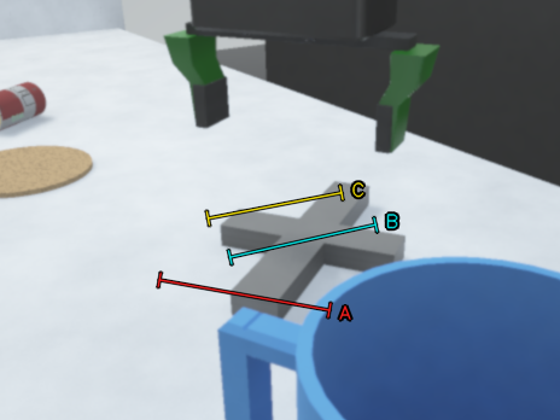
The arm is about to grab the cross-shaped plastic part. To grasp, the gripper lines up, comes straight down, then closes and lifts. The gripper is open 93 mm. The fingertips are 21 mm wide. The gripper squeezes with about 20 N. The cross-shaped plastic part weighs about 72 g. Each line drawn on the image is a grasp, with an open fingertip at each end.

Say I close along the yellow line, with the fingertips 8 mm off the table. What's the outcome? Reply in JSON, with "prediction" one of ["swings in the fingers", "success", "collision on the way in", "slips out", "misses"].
{"prediction": "collision on the way in"}
